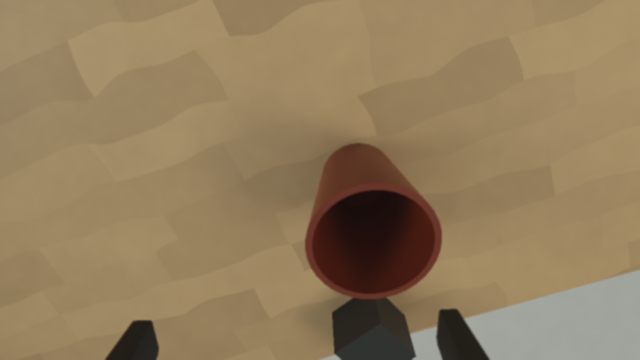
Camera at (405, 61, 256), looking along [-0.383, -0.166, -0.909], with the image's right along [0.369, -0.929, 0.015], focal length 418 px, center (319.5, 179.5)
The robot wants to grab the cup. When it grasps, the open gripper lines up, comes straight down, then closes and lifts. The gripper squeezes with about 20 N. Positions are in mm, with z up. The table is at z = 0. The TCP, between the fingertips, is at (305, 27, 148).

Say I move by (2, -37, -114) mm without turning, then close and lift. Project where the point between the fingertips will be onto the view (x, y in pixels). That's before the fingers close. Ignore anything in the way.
(361, 202)

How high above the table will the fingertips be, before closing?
34 mm

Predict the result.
It's held firmly, and lifts cleanly.

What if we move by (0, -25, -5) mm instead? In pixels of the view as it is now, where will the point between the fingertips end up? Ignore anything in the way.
(362, 337)

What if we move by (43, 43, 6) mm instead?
(202, 192)

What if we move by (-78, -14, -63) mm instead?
(276, 353)

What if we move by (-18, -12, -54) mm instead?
(311, 279)

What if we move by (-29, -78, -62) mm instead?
(419, 321)

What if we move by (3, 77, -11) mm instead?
(83, 235)
